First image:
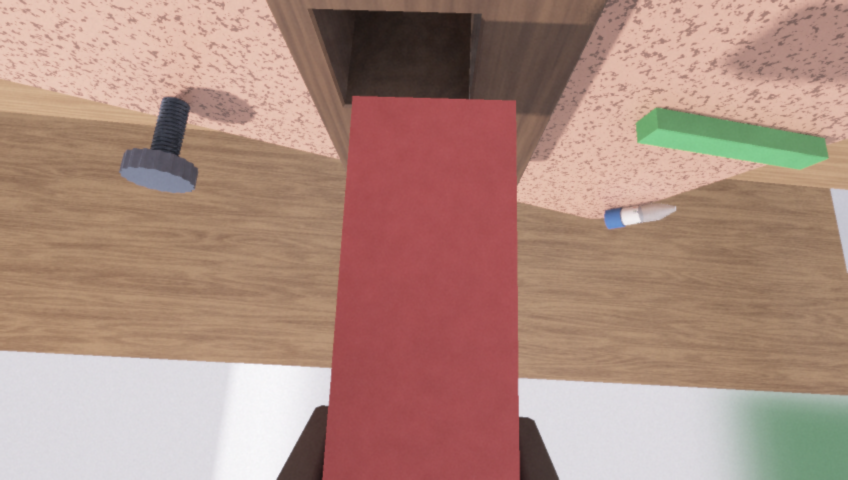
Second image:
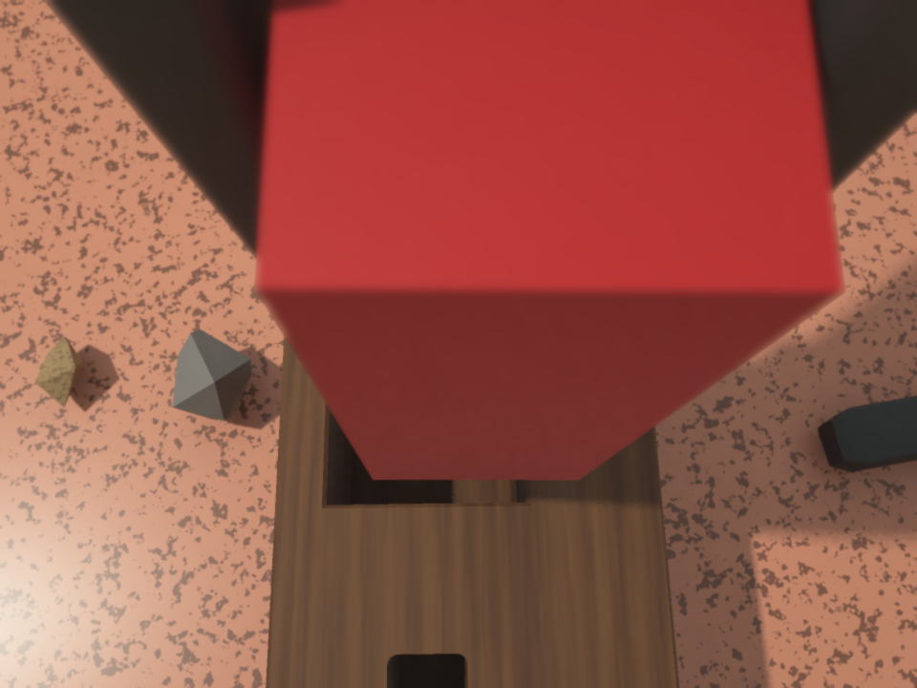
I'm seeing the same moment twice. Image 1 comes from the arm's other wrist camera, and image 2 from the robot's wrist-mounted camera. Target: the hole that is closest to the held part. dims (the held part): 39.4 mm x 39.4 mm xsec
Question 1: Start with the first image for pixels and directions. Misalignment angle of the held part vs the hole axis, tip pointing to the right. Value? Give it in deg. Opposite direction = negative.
-1
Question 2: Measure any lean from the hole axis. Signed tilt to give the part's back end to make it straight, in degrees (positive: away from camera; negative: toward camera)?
-3°
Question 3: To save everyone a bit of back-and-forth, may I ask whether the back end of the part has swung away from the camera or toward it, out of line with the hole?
Away
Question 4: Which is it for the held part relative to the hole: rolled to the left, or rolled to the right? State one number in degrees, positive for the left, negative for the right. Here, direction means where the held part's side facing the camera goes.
-1
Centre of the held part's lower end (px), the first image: (433, 134)
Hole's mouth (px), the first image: (402, 68)
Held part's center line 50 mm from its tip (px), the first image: (427, 312)
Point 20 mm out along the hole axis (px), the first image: (397, 128)
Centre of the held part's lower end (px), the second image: (475, 379)
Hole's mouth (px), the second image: (426, 405)
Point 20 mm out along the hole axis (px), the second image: (423, 380)
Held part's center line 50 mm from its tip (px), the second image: (491, 298)
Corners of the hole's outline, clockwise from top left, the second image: (332, 316), (519, 313), (527, 501), (325, 504)
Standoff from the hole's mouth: 21.3 mm
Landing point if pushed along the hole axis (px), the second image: (472, 406)
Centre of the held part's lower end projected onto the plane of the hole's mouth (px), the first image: (436, 70)
